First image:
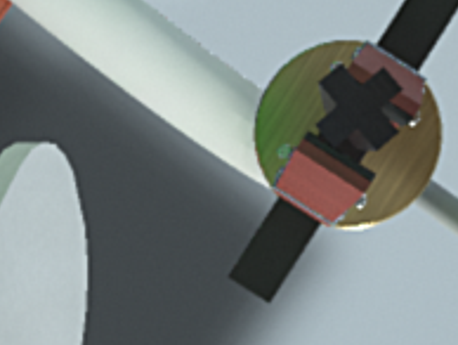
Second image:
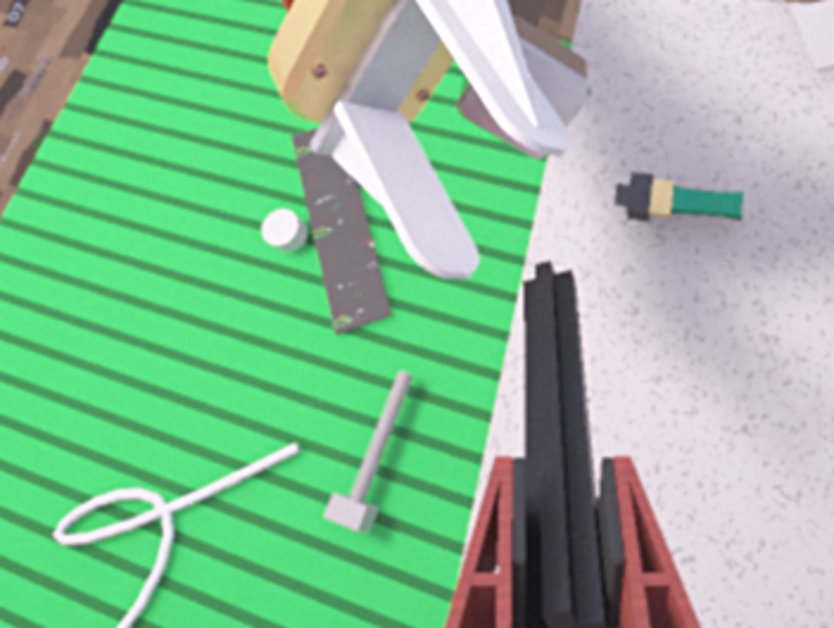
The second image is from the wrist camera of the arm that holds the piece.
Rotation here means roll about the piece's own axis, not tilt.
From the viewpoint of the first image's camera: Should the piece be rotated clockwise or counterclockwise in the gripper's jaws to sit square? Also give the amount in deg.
17° counterclockwise
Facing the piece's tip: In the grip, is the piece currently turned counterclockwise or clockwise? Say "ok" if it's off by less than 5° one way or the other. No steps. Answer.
clockwise
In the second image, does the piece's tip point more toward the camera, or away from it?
away
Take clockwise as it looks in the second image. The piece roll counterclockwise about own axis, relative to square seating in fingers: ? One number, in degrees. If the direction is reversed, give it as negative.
17
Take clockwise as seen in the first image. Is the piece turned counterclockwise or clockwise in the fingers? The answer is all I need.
clockwise
